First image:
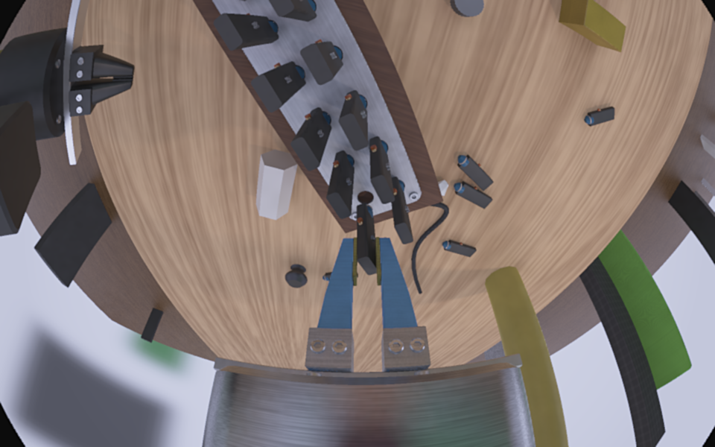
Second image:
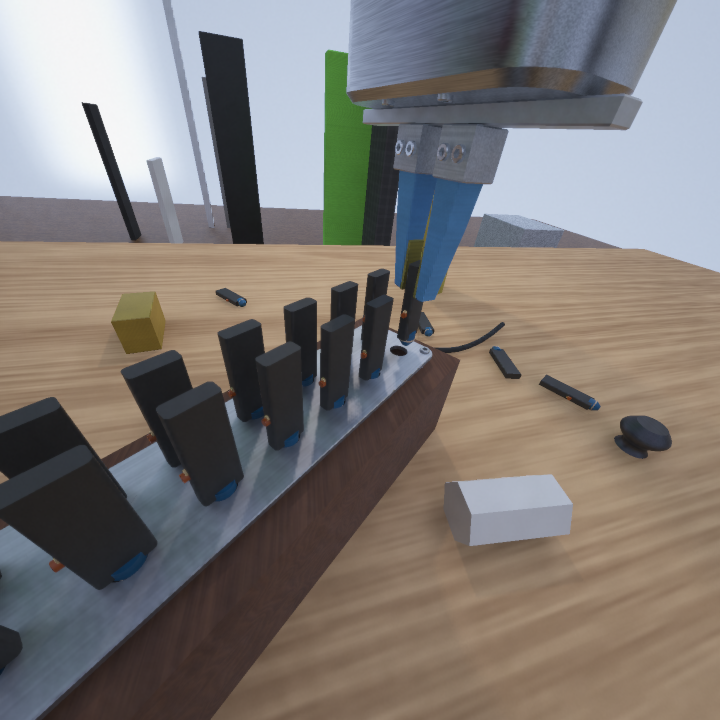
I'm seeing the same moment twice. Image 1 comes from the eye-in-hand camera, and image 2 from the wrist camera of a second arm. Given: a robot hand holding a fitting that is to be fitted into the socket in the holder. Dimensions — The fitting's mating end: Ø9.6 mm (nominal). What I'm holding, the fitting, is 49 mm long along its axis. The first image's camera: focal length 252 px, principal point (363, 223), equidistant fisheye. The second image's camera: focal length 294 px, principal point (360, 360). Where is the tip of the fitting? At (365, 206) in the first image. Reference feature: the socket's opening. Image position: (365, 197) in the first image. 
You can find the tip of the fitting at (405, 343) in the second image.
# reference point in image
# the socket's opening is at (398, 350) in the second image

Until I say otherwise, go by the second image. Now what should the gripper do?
Shift the fitting 0.31 cm left and 0.22 cm toward the camera. Then push it straight in.
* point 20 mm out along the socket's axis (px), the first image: (365, 218)
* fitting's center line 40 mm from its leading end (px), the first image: (367, 253)
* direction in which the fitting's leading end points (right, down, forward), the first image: [-0.03, -0.67, 0.74]
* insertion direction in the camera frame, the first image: [0.01, -0.67, 0.74]
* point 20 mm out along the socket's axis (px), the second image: (404, 321)
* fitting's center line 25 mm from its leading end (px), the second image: (412, 305)
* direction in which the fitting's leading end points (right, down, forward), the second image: [-0.07, 0.82, 0.57]
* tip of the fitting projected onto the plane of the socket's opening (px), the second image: (404, 349)
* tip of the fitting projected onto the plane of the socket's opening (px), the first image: (365, 202)
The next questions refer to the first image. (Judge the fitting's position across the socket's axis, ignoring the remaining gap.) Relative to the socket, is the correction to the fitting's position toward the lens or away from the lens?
Toward the lens
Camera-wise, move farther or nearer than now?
Nearer
